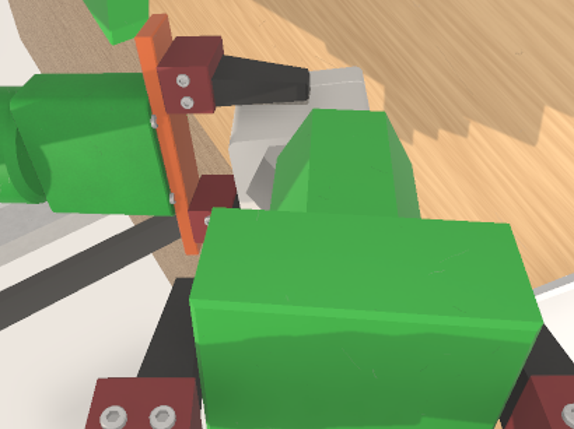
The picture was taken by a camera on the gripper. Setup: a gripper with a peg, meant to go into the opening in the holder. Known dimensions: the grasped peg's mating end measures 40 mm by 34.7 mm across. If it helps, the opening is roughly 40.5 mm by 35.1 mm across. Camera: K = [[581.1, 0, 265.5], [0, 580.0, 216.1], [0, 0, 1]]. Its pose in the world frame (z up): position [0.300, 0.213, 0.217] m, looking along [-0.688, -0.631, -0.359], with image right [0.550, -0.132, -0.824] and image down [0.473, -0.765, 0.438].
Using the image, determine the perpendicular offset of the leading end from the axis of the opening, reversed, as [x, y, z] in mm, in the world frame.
[-7.5, -16.1, 10.3]

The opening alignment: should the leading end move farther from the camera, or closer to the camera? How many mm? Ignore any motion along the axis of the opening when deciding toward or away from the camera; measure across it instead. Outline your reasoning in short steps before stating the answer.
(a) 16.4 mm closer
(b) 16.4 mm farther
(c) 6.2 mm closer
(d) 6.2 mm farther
Leading end at (343, 161), opening at (305, 188)
Gap along the axis ≈ 9.6 mm
Pushed straight in, it lands at (341, 143)
Its miss has a component of 41.9 px closer to the camera
Scale that way ≈ 2.56 px/mm
Offset = 41.9 / 2.56 = 16.4 mm
Answer: b

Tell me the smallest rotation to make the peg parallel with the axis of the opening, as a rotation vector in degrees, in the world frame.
[0, 3, 0]

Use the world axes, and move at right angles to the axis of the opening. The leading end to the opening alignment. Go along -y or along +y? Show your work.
Move right ≈ -12.4 mm, along [0.59, -0.02, -0.81]
Move farther from the camera ≈ 16.4 mm, along [-0.01, -1.00, 0.02]
y: -12.4 × -0.02 + 16.4 × -1.0 = -16.2 mm
Answer: -y

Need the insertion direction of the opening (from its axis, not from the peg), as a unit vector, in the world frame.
[-0.81, 0.00, -0.59]

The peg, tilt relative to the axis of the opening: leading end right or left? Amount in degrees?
right, 3 degrees

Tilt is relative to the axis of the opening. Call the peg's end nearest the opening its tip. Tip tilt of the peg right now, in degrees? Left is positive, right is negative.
-3°

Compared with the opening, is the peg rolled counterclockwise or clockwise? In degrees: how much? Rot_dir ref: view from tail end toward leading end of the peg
clockwise, 7 degrees

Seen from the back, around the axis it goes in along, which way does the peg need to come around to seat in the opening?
Counterclockwise
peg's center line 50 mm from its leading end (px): (345, 283)
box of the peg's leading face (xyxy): [281, 108, 408, 207]
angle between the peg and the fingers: 5 degrees
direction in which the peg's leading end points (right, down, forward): [0.09, -0.64, 0.76]
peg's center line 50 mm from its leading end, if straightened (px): (357, 282)
